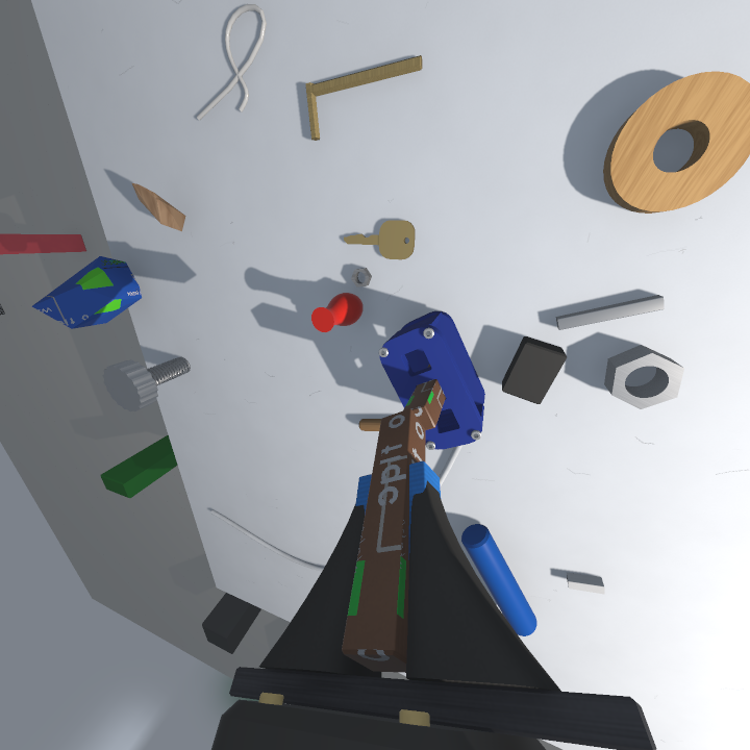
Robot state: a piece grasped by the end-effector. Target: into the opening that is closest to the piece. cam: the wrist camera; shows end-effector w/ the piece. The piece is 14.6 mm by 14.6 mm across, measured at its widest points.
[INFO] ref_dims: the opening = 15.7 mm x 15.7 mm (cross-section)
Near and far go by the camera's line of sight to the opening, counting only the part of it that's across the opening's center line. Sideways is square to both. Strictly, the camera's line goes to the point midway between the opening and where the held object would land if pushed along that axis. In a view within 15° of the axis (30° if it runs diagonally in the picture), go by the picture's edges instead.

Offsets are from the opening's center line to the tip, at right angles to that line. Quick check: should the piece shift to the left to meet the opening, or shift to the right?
It should shift to the left.
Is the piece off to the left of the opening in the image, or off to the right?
It's off to the right.
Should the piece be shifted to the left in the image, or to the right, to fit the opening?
It should be shifted to the left.
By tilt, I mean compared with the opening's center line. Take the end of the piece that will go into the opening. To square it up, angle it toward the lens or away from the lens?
Away from the lens
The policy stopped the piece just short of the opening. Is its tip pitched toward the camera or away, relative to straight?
Its tip is pitched toward the camera.
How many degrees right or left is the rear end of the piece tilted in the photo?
16° right.
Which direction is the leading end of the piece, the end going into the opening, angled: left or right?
left
